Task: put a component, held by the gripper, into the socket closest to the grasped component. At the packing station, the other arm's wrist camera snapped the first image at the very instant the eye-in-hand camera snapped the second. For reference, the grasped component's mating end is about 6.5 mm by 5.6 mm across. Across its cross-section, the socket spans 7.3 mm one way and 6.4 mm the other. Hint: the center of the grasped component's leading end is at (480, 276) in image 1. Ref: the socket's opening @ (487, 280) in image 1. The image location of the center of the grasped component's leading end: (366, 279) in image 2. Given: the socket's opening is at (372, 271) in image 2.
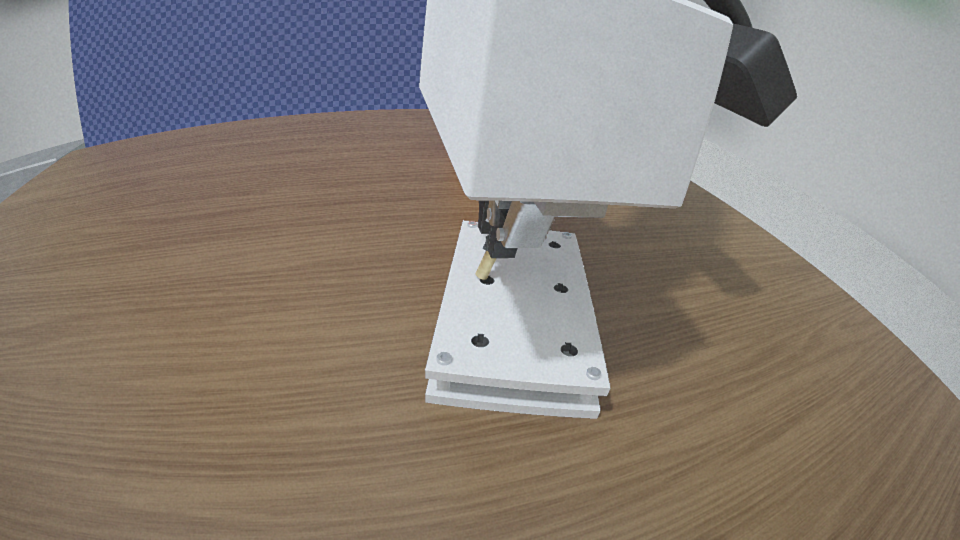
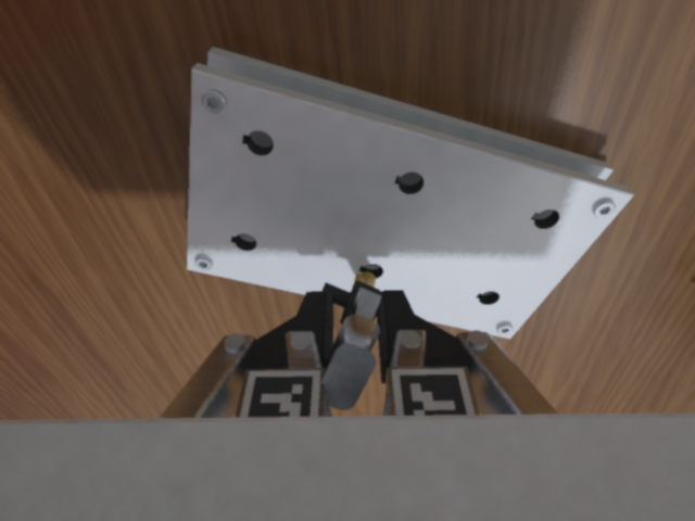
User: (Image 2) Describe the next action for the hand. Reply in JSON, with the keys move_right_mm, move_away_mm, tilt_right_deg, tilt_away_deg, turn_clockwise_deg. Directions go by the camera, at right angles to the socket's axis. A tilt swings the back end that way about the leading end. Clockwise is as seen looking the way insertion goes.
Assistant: {"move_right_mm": 1.9, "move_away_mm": -2.4, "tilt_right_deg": 5, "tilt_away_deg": 20, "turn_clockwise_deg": -5}
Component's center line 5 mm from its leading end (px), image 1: (485, 266)
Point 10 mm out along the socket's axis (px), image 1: (489, 260)
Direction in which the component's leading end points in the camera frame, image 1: [-0.39, 0.85, 0.36]
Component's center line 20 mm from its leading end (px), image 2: (360, 310)
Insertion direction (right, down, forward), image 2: [0.04, -0.66, 0.75]
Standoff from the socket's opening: 1.1 mm
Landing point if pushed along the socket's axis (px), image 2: (366, 277)
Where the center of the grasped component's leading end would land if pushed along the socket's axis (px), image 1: (480, 278)

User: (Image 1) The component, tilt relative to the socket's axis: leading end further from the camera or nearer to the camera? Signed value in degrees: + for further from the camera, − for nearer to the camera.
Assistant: -10.7
